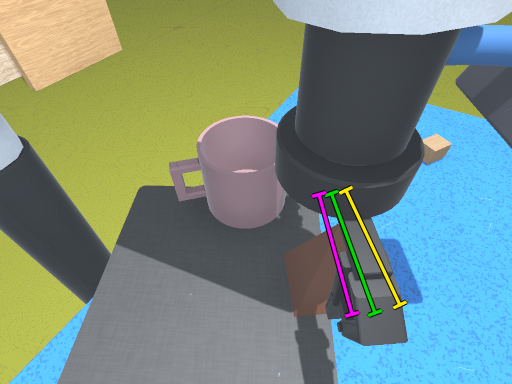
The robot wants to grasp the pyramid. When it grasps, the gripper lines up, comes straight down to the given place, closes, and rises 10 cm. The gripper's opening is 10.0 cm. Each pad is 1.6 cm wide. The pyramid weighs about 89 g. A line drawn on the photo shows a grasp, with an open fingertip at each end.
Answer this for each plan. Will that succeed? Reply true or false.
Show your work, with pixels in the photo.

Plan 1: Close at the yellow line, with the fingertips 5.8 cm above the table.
Open fingertips: (345, 190) and (399, 304)
Way in: clear.
Between the pads: nothing. They close 1.0 cm to the side of it.
Answer: false
